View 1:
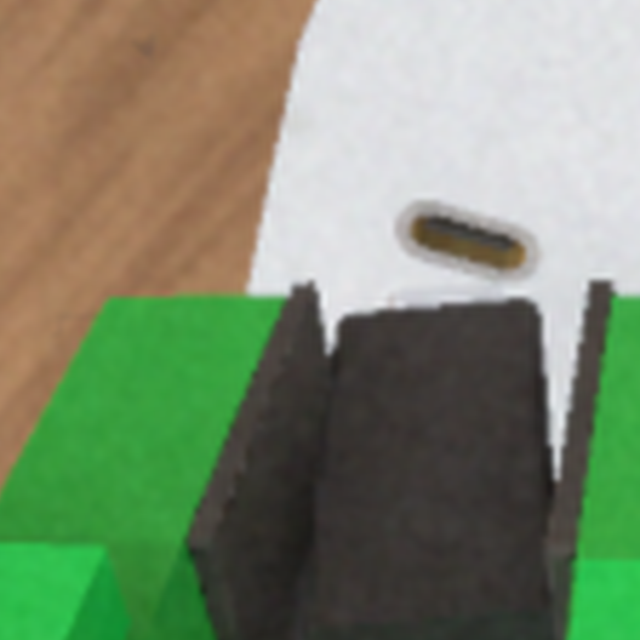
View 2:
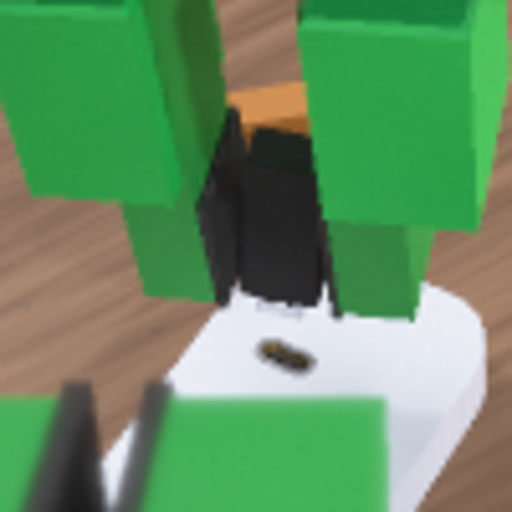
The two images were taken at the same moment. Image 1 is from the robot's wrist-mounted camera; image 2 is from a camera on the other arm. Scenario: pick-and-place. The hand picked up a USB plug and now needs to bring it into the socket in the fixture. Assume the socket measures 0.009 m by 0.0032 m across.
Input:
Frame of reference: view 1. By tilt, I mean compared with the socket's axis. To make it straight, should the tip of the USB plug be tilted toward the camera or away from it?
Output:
The tip should be tilted 5° toward the camera.
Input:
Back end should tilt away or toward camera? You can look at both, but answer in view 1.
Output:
away
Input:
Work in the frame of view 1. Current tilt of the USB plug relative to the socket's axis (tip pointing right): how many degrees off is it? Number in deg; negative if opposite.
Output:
-7
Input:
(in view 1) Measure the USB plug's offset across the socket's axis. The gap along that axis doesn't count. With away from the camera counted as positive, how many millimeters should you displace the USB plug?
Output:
2 mm
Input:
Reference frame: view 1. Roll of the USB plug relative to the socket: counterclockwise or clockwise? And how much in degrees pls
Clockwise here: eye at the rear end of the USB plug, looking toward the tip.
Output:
Counterclockwise, 20 degrees
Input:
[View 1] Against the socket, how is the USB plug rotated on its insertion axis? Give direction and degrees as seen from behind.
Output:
Anticlockwise 20°
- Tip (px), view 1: (444, 300)
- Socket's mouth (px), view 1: (467, 242)
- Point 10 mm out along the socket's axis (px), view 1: (447, 318)
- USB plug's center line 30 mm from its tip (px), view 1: (440, 589)
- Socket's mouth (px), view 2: (285, 356)
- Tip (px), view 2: (280, 310)
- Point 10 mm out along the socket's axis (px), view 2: (278, 319)
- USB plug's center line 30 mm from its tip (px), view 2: (289, 184)
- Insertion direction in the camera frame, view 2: [0.02, 0.56, 0.83]
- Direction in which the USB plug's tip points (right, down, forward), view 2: [-0.13, 0.58, 0.81]
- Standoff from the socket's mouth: 10 mm
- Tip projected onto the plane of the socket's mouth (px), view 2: (287, 348)
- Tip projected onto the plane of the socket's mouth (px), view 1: (465, 222)
